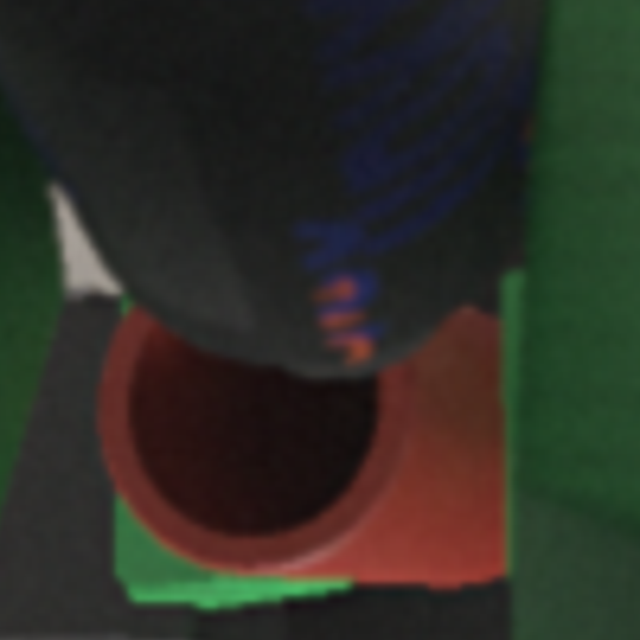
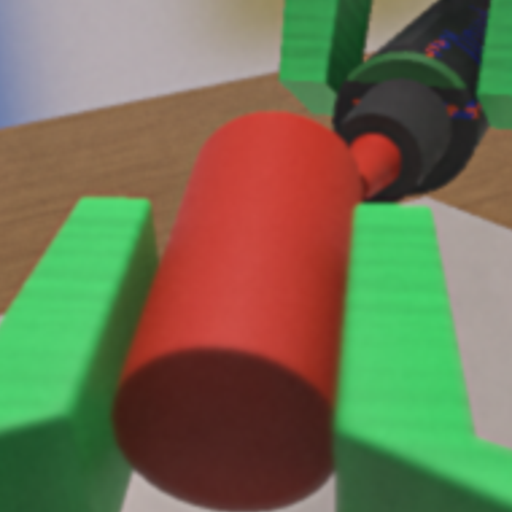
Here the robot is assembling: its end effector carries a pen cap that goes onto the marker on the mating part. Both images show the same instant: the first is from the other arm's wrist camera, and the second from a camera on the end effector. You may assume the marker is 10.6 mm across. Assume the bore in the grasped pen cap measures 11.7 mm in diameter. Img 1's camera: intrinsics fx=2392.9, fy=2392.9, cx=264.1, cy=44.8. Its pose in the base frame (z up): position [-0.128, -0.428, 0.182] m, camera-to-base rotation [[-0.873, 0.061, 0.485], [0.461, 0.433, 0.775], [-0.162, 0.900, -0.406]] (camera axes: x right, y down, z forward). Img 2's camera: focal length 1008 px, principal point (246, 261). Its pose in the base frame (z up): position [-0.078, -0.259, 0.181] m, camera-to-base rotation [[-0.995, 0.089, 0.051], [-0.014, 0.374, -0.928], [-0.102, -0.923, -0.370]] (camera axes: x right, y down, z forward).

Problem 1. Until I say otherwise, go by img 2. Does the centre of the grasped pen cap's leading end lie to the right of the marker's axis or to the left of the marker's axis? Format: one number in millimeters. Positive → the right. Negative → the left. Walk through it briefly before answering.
Leading end at (277, 185), marker at (351, 187)
Gap along the axis ≈ 6.2 mm
Pushed straight on, it lands at (300, 163)
Its miss has a component of 52.7 px to the left
Scale that way ≈ 10.59 px/mm
Offset = 52.7 / 10.59 = 5.0 mm
So: -5.0

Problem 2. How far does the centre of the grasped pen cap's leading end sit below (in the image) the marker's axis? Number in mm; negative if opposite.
-1.6

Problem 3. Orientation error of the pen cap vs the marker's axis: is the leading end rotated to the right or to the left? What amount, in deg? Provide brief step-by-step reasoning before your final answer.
Leading end at (277, 185)
20 mm back along its center line: (246, 334)
If it were straight, that would be at (179, 280)
The difference has a component of 62.0 px to the right
At about 13.35 px/mm, that's 62.0 / 13.35 = 4.6 mm
Its tail end leans asin(4.6 / 20) = 13° that way, so its leading end points to the left
So: 13° left

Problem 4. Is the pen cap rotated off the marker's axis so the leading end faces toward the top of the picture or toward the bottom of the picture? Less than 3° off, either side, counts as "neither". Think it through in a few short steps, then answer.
Leading end at (277, 185)
20 mm back along its center line: (246, 334)
If it were straight, that would be at (179, 280)
The difference has a component of 48.8 px toward the bottom of the picture
At about 12.66 px/mm, that's 48.8 / 12.66 = 3.9 mm
Its tail end leans asin(3.9 / 20) = 11° that way, so its leading end points toward the top of the picture
So: Up
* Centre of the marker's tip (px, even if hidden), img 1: (356, 319)
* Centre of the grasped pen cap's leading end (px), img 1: (251, 400)
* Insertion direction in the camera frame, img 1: [-0.12, -0.41, -0.90]
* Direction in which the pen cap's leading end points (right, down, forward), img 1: [-0.35, -0.22, -0.91]
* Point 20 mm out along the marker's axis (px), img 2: (276, 276)
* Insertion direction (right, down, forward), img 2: [0.37, -0.39, 0.84]
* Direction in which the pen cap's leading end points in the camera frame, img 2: [0.13, -0.59, 0.80]
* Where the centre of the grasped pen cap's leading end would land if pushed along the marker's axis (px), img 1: (232, 357)
